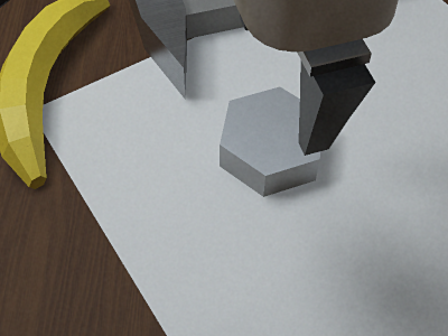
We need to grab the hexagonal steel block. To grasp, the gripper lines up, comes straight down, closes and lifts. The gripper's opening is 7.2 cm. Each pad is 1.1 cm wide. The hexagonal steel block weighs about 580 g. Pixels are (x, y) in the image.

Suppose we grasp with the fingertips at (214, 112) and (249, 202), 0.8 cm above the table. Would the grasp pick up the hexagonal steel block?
No.
